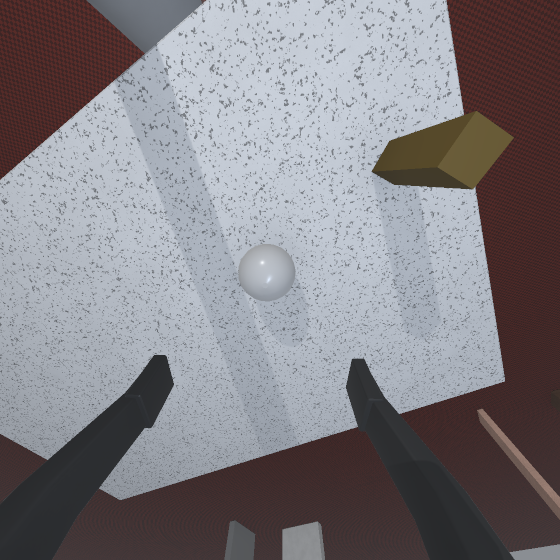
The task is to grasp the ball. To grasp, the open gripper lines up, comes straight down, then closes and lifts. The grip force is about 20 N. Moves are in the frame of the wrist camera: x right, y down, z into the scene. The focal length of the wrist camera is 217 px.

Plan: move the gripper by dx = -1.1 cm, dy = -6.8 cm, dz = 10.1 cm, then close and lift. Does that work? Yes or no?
Yes

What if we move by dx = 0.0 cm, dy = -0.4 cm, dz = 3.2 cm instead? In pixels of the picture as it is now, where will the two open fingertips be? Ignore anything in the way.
(193, 346) and (334, 348)

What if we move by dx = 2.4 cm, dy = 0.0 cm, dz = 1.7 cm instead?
(220, 359) and (376, 362)

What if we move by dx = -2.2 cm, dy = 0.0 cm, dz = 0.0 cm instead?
(132, 370) and (309, 373)

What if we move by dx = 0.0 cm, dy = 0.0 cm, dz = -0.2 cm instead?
(169, 371) and (349, 374)

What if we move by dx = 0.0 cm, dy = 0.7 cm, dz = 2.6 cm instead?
(189, 364) and (336, 367)

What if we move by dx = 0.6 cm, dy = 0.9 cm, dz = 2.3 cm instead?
(196, 368) and (346, 371)

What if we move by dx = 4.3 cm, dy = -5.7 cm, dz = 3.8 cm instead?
(253, 274) and (388, 277)

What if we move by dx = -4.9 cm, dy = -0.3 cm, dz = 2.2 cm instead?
(114, 351) and (265, 354)
